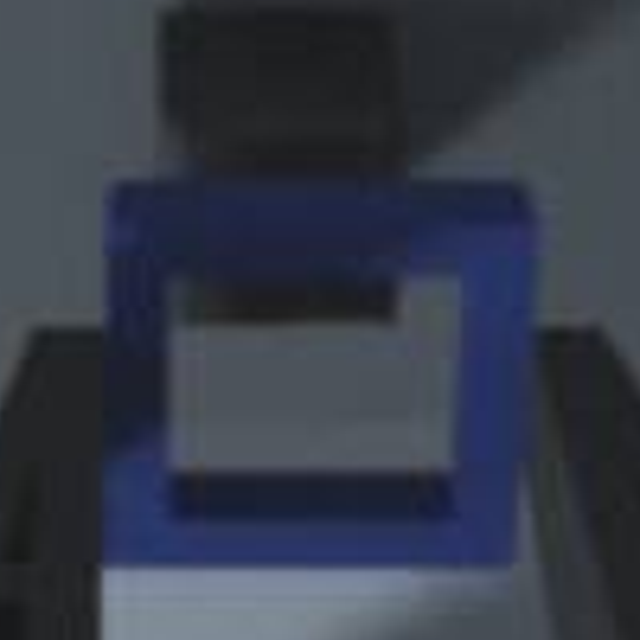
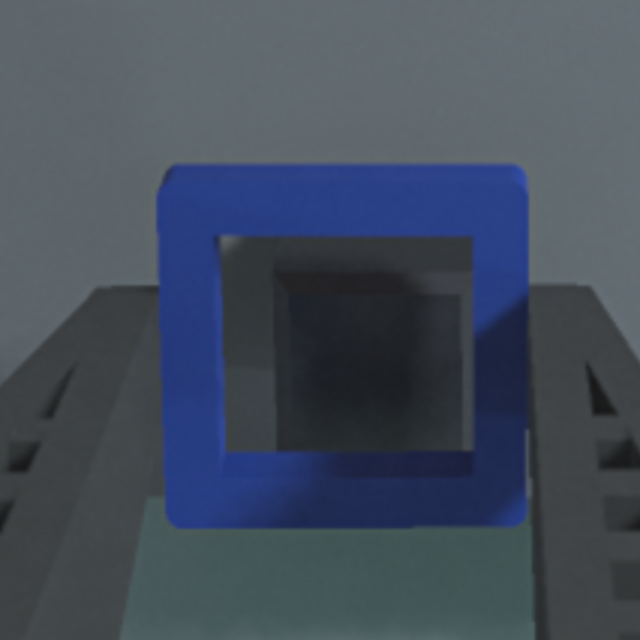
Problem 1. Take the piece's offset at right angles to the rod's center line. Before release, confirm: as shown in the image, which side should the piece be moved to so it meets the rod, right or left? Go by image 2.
Right

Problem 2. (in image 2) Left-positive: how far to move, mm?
-2.1 mm

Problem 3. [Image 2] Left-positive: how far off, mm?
2.1 mm

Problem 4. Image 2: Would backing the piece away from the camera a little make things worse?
No

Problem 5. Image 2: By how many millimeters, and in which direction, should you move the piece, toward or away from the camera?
4.7 mm away from the camera

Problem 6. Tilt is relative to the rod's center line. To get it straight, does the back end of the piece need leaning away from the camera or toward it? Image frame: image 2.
Away from the camera
